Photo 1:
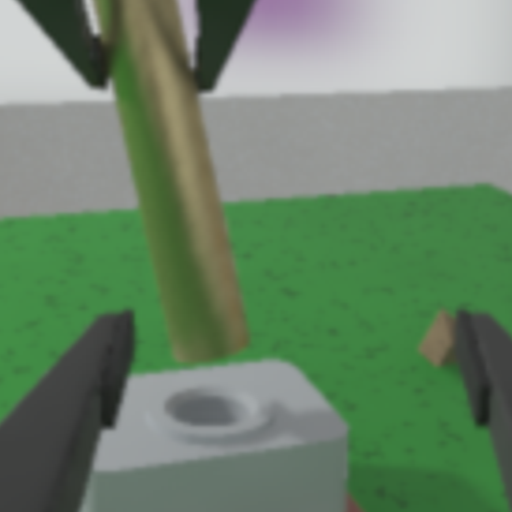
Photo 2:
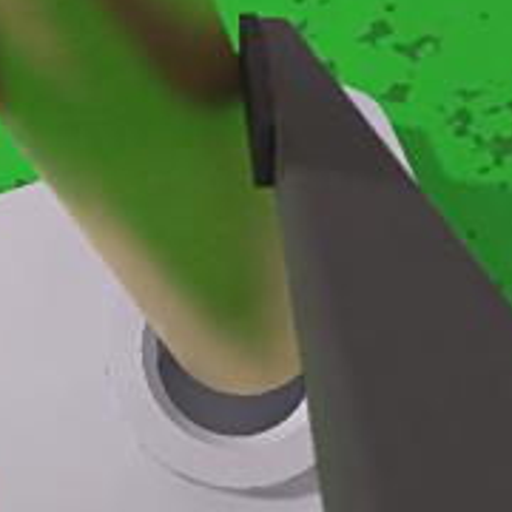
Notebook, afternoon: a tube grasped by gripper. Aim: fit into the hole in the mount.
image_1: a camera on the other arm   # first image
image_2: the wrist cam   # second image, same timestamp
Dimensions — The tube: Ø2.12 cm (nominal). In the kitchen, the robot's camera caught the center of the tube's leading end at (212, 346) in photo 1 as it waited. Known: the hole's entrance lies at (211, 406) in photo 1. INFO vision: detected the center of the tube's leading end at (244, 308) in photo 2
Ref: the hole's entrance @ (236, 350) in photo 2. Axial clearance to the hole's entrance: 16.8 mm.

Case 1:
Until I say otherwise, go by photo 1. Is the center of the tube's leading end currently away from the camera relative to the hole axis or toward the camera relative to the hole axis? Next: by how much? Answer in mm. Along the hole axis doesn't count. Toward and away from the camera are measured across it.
away, 1 mm

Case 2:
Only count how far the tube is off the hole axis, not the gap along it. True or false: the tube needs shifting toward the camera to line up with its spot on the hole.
True

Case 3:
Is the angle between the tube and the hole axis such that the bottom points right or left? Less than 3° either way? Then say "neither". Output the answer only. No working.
right

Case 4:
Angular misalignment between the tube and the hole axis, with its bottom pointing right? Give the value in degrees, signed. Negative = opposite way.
12.5
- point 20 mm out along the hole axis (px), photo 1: (212, 336)
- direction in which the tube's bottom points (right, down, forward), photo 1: [0.19, 0.95, 0.24]
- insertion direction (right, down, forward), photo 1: [-0.03, 0.97, 0.24]
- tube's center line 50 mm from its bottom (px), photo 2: (168, 170)
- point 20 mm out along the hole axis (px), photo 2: (246, 308)
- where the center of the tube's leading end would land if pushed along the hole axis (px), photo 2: (236, 343)
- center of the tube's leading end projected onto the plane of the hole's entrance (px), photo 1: (211, 404)
